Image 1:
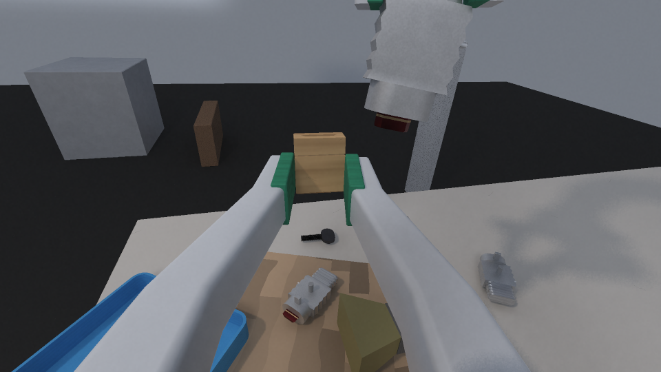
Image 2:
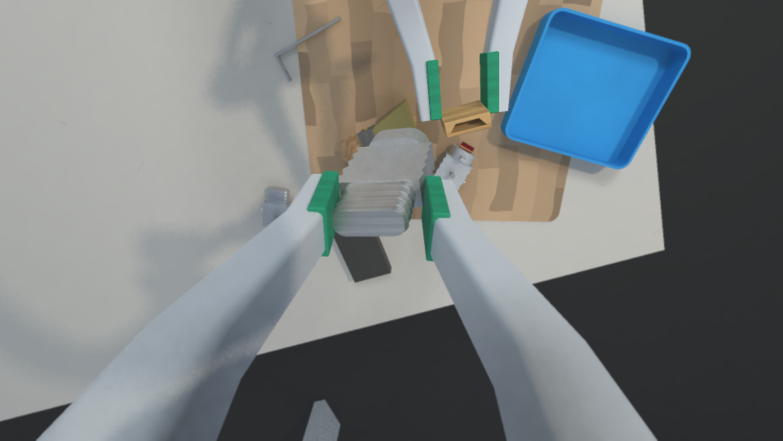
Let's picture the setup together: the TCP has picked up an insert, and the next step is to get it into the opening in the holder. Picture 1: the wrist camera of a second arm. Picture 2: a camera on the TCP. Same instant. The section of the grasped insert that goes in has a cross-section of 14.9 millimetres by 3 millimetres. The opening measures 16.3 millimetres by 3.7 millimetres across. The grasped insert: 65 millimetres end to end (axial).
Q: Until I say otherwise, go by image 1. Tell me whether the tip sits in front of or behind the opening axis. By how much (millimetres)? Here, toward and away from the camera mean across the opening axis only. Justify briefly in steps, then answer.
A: Image 1: tip at (391, 129), opening at (319, 134)
Image 2: tip at (402, 141), opening at (467, 125)
Let g be the gap along the axis, d the offset away from image 1's camera, and s the offset to the right in image 1
s ≈ 29.6 mm
In image 1 it looks 2.2 mm out along the axis: 0.97 g + 0.25 d - 0.03 s = 2.2
In image 2 it looks -10.2 mm out along the axis: 0.32 g + 0.79 d - 0.53 s = -10.2
Solving: g = 1.6 mm, d = 6.3 mm
Answer: behind, 6.3 mm
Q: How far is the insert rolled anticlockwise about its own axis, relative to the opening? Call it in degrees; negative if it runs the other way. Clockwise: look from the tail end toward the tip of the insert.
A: -6
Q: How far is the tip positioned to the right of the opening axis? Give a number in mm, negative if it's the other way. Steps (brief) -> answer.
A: Tip at (391, 129), opening at (319, 134)
Gap along the axis ≈ 1.6 mm
Pushed straight in, it lands at (391, 133)
Its miss has a component of 71.8 px to the right
Scale that way ≈ 2.42 px/mm
Offset = 71.8 / 2.42 = 29.7 mm
Answer: 29.7
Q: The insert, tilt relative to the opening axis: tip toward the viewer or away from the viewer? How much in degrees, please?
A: toward, 5 deg
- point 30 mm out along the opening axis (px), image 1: (318, 54)
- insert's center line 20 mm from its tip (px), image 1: (405, 79)
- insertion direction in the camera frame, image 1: [-0.01, 0.91, 0.41]
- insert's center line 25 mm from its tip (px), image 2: (392, 166)
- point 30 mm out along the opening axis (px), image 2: (481, 147)
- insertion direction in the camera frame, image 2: [0.02, -0.51, 0.86]
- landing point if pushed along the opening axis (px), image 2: (402, 140)
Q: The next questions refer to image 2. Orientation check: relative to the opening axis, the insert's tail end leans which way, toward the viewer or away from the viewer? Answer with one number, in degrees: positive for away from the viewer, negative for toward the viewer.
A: 1
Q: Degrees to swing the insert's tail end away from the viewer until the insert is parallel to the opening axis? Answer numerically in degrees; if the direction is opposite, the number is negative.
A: -1
